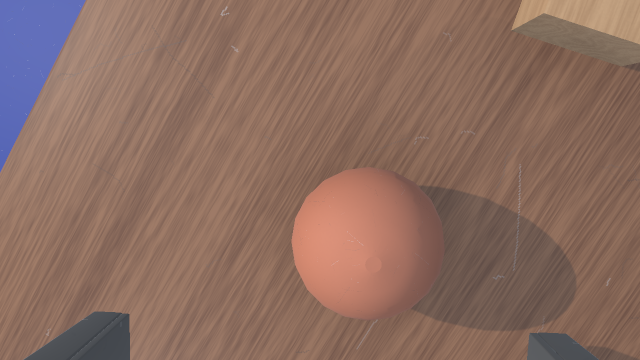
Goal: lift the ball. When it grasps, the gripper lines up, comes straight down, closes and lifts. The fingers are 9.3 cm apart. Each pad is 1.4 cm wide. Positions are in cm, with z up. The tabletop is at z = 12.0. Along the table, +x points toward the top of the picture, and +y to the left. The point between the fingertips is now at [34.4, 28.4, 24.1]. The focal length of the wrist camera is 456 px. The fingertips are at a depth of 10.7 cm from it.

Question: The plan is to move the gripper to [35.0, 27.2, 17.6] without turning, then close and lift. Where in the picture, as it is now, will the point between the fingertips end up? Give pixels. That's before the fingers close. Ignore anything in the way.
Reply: [360, 252]

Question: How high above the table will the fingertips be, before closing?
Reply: 5.6 cm

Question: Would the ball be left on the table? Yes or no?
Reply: Yes

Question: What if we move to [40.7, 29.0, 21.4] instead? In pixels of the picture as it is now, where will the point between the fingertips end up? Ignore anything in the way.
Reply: [306, 88]

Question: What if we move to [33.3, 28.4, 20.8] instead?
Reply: [327, 333]

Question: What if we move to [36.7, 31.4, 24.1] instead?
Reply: [192, 254]
